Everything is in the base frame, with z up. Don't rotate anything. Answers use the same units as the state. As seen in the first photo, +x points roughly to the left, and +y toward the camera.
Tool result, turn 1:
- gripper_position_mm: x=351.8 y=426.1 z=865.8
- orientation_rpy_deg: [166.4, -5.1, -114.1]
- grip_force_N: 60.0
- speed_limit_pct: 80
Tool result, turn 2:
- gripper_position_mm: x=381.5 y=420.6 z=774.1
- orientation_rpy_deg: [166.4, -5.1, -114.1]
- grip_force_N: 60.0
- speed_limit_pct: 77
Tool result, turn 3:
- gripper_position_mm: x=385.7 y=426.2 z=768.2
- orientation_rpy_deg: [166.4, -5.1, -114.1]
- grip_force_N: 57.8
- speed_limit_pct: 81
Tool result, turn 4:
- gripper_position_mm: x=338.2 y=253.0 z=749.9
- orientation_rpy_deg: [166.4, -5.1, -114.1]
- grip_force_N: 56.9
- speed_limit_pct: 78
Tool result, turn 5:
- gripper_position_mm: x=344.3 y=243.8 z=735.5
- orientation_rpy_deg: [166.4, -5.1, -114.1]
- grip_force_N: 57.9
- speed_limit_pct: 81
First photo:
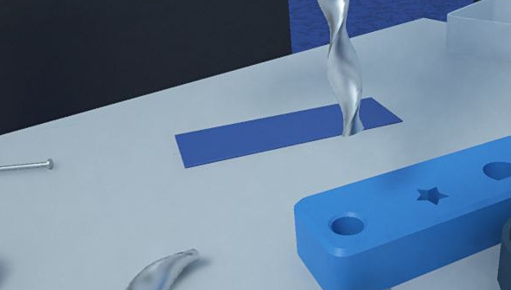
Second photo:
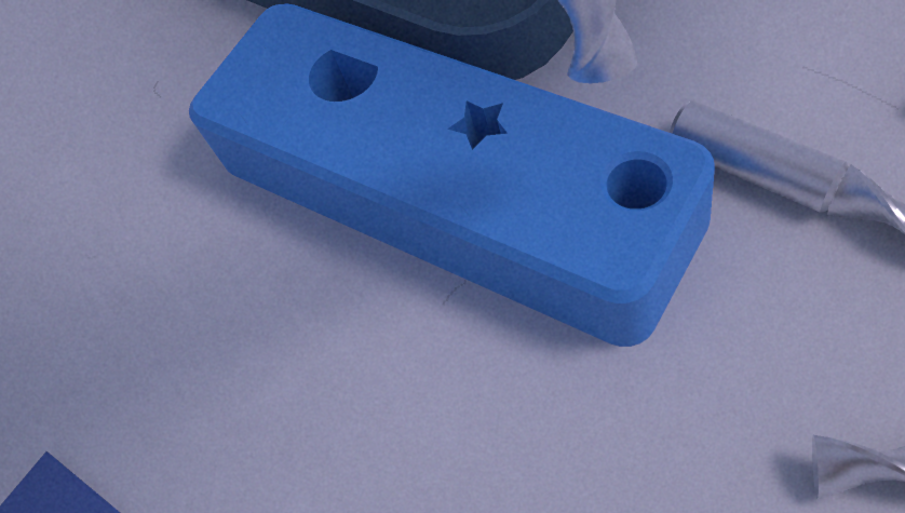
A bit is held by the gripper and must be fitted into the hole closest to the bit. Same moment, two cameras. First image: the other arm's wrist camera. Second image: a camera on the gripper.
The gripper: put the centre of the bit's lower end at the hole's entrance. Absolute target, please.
x=347.1 y=247.8 z=700.3

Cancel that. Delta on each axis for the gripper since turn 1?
x=-7.5 y=-182.3 z=-130.3

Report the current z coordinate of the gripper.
735.5 mm
